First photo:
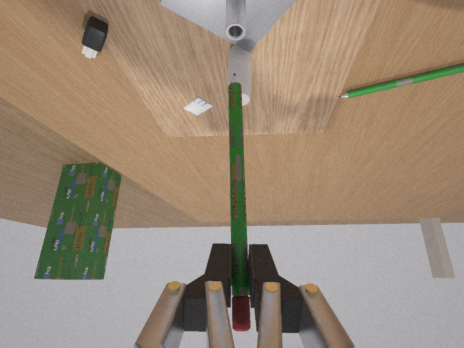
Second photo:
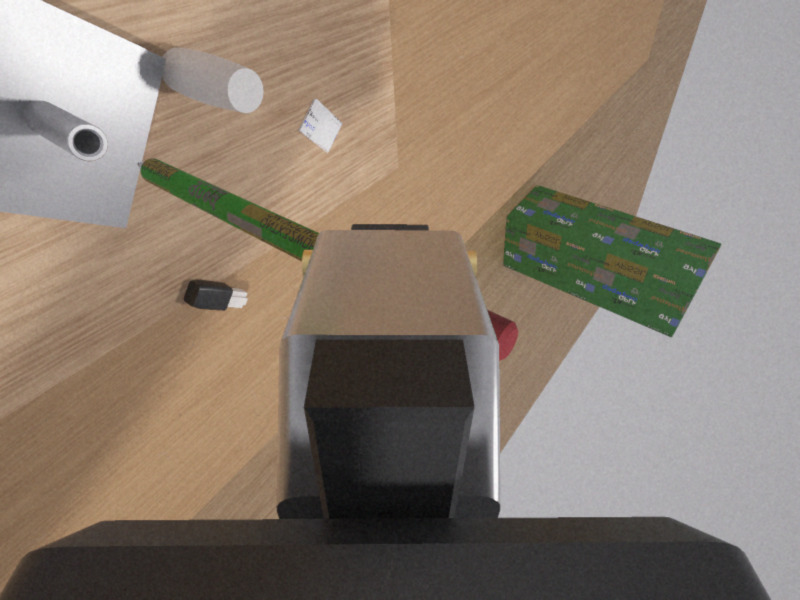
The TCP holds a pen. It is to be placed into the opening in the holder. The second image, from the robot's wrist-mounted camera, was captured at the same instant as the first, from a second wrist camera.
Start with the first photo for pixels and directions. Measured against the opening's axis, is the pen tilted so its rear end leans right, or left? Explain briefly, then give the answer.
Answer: Leading end at [234, 73]
50 mm back along its center line: [236, 142]
If it were straight, that would be at [233, 142]
The difference has a component of 3.1 px right
At about 1.72 px/mm, that's 3.1 / 1.72 = 1.8 mm
Its rear end leans asin(1.8 / 50) = 2° that way, so its leading end points left
So: right

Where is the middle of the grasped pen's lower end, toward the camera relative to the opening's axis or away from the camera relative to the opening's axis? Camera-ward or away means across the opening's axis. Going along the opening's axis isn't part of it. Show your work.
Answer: The first photo: leading end at [234, 73], opening at [235, 32]
The second photo: leading end at [138, 163], opening at [88, 142]
Let g be the gap along the axis, d the offset away from the first photo's camera, and s the offset to the right in the first photo
s ≈ -0.2 mm
In the first photo it looks 23.6 mm out along the axis: 0.66 g + 0.75 d = 23.6
In the second photo it looks -2.2 mm across the axis (down is positive): -0.75 d - 0.66 s = -2.2
Solving: g = 32.2 mm, d = 3.1 mm
So: away
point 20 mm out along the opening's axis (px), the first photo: [235, 55]
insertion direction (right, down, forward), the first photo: [0.02, -0.93, 0.36]
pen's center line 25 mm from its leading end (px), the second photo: [176, 182]
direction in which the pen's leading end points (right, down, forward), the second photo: [-0.77, -0.38, 0.51]
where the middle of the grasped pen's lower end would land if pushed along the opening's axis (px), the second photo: [96, 141]
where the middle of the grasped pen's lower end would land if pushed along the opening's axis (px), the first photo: [235, 36]
